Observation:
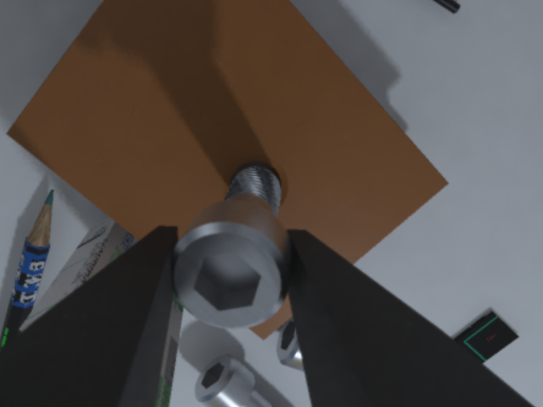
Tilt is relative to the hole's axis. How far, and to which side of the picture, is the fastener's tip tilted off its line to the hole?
10° to the right
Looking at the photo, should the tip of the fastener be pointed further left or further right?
It should be pointed further left.
